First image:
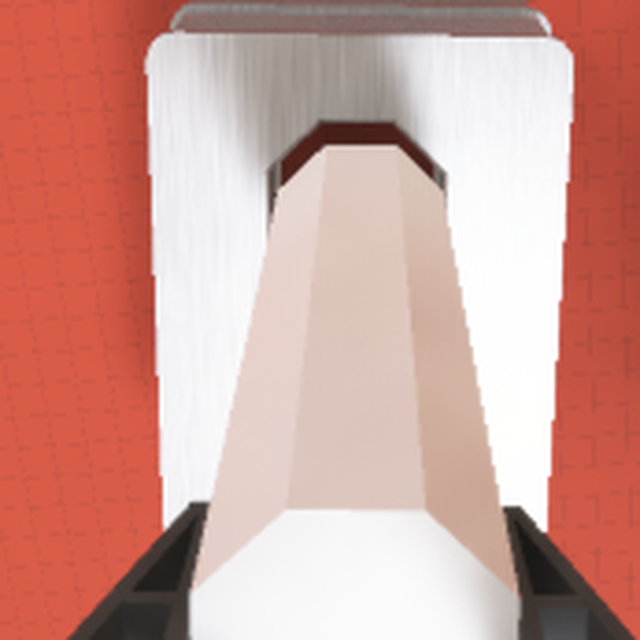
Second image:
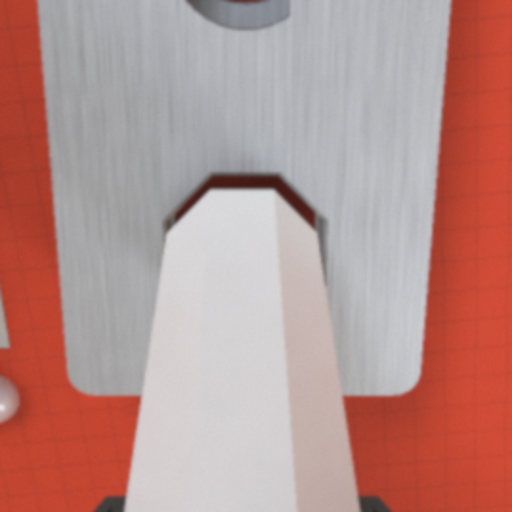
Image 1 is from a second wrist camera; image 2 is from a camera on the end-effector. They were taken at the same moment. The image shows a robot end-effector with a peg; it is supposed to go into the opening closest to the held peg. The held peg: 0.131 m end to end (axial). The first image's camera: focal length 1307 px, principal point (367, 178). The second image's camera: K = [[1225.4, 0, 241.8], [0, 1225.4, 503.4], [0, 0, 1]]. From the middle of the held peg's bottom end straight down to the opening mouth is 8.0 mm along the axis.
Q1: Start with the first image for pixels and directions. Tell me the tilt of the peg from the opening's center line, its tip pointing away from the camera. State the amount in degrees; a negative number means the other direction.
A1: 1
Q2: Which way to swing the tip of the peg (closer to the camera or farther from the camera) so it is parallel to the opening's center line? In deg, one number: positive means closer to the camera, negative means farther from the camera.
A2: 1
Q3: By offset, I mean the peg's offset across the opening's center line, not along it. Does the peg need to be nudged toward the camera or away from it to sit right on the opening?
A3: Toward it
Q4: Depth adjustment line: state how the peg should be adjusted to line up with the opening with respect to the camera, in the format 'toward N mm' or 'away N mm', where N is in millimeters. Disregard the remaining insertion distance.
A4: toward 0.7 mm
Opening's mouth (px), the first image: (356, 207)
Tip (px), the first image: (360, 224)
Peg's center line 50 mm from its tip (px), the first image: (359, 326)
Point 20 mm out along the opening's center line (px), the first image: (356, 242)
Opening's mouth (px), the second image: (245, 253)
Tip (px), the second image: (241, 263)
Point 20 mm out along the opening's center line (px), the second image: (245, 286)
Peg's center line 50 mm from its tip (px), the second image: (242, 361)
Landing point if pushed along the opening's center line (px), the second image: (241, 250)
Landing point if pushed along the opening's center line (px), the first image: (360, 211)
